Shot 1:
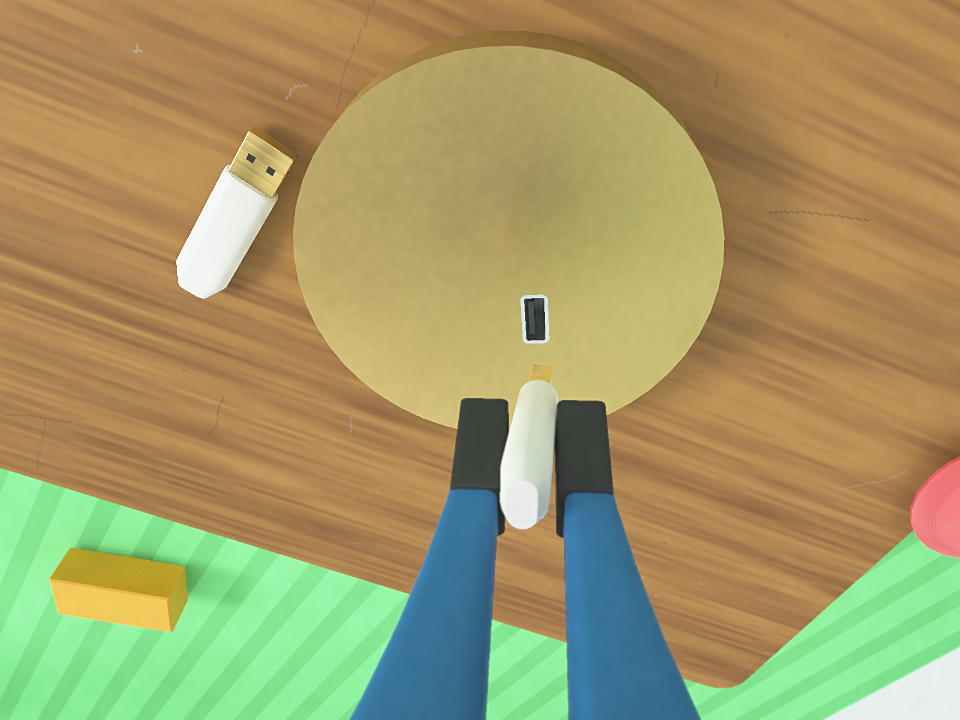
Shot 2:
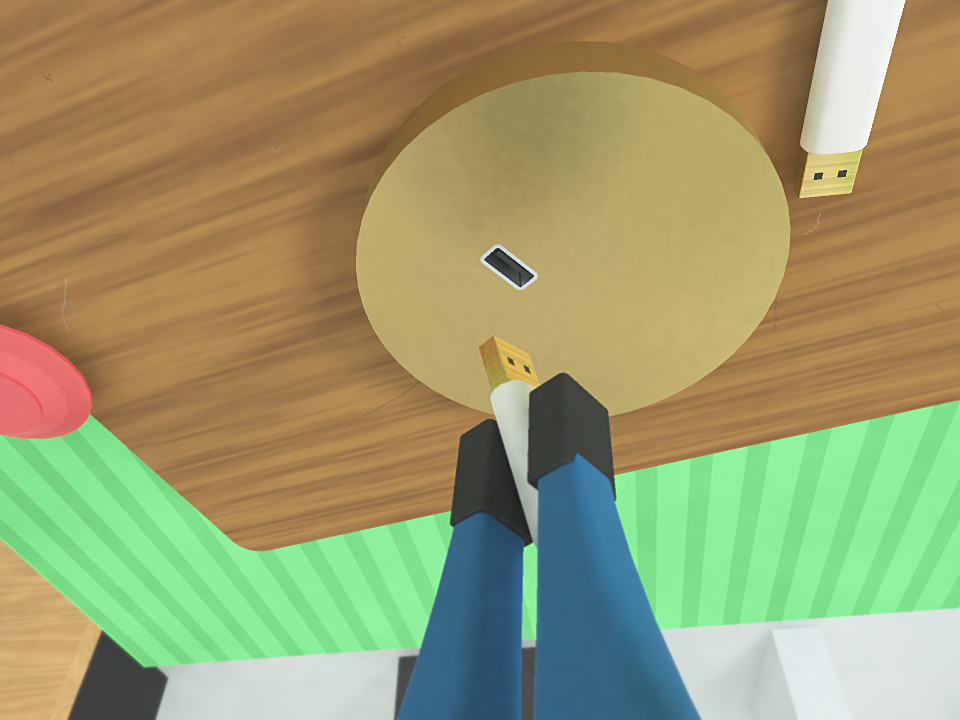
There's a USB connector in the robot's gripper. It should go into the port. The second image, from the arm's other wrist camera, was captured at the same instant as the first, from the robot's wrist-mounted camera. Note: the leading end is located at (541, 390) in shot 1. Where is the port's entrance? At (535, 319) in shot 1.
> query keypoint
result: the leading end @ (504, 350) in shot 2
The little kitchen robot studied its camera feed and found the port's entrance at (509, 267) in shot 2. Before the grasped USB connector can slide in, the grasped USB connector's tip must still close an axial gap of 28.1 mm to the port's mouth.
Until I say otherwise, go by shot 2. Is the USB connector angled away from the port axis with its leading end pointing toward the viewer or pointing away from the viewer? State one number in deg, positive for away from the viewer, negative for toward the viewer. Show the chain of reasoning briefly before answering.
Leading end at (504, 350)
10 mm back along its center line: (516, 387)
If it were straight, that would be at (505, 384)
The difference has a component of 5.5 px away from the viewer
At about 3.43 px/mm, that's 5.5 / 3.43 = 1.6 mm
Its rear end leans asin(1.6 / 10) = 9° that way, so its leading end points toward the viewer
Final answer: -9

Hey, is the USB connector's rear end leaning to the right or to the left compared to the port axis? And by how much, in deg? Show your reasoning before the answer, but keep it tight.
Leading end at (504, 350)
10 mm back along its center line: (516, 387)
If it were straight, that would be at (505, 384)
The difference has a component of 11.2 px to the right
At about 4.95 px/mm, that's 11.2 / 4.95 = 2.3 mm
Its rear end leans asin(2.3 / 10) = 13° that way, so its leading end points to the left
Final answer: 13° right

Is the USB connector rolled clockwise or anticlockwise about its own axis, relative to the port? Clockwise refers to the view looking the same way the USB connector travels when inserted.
clockwise
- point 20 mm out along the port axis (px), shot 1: (534, 365)
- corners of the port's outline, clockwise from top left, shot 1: (523, 298), (544, 297), (545, 340), (526, 340)
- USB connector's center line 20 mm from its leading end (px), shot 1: (535, 427)
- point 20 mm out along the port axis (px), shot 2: (511, 323)
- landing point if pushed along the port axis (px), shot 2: (501, 269)
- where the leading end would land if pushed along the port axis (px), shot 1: (541, 323)

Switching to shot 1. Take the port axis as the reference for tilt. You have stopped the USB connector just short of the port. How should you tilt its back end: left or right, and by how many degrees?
Right, 4°

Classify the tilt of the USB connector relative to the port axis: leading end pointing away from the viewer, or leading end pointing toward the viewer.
away

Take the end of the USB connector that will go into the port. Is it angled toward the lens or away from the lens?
Away from the lens
